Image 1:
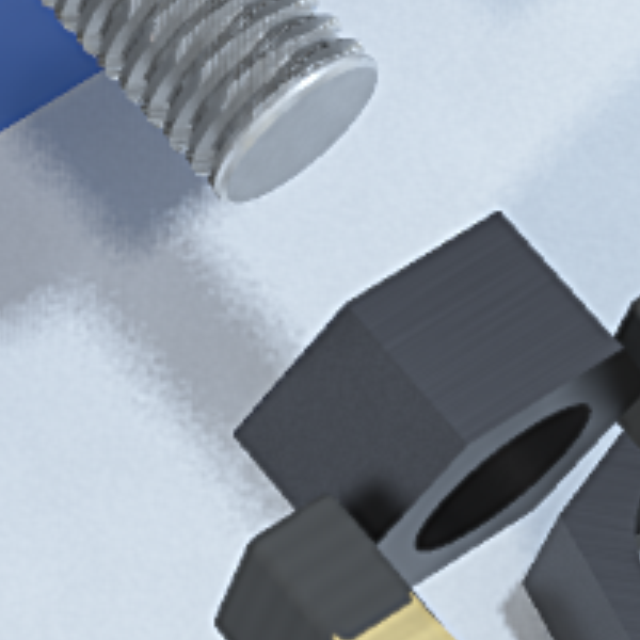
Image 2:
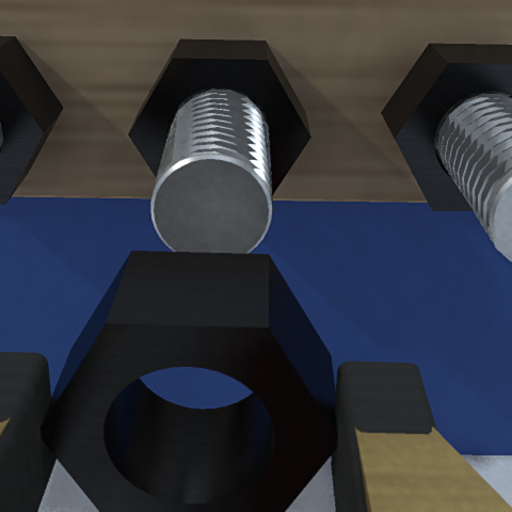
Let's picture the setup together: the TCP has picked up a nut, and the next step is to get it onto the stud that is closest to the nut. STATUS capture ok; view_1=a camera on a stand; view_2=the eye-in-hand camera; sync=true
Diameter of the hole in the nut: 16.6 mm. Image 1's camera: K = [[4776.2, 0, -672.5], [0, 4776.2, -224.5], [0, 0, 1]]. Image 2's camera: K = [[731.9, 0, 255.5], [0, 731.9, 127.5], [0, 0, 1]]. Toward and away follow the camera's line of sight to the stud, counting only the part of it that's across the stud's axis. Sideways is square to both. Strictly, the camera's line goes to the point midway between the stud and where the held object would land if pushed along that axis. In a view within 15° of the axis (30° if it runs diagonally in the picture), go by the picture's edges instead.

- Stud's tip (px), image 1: (302, 135)
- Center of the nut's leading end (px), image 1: (382, 340)
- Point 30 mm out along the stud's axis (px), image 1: (580, 435)
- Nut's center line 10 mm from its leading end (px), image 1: (470, 441)
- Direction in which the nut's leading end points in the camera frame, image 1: [-0.55, -0.69, 0.47]
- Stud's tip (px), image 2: (211, 212)
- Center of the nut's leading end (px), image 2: (201, 350)
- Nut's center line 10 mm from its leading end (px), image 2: (192, 411)
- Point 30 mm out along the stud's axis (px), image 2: (194, 365)
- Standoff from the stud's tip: 13.1 mm
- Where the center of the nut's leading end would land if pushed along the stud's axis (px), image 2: (207, 287)
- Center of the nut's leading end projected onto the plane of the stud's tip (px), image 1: (267, 213)
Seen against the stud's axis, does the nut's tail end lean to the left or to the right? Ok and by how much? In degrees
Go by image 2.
1.4 degrees left
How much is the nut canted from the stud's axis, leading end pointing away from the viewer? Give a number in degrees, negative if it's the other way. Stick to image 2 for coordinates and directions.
-0.3
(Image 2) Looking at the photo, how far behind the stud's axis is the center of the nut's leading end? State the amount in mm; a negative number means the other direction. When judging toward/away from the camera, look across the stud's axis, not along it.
11.0
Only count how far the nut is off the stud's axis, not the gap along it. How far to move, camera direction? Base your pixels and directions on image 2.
11.0 mm toward the camera.
